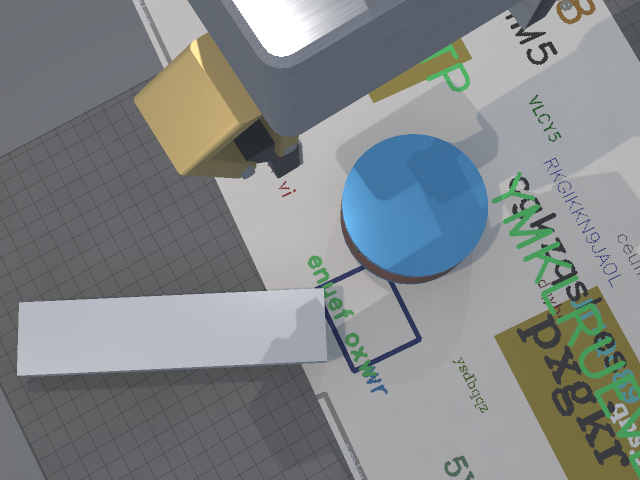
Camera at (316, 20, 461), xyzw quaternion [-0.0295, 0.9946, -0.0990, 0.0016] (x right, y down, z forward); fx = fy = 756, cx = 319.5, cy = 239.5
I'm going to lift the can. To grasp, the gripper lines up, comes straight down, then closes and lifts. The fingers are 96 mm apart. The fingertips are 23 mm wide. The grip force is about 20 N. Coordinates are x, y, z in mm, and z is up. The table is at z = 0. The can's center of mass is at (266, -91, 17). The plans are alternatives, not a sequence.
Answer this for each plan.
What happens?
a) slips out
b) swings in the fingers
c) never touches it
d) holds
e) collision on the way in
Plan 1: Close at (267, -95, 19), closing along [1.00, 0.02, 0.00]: d
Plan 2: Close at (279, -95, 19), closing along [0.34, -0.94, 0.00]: e
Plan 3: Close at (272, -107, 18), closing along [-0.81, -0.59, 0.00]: d
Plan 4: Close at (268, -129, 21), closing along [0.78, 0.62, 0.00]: e
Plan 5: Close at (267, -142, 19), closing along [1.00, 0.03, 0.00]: a
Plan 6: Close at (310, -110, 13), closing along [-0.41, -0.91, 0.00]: a
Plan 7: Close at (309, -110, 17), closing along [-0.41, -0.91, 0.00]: a
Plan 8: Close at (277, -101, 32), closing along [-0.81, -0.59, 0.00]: d
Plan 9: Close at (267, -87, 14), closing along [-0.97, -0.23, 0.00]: d
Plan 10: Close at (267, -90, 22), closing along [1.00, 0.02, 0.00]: d
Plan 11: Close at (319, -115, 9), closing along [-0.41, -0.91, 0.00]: c
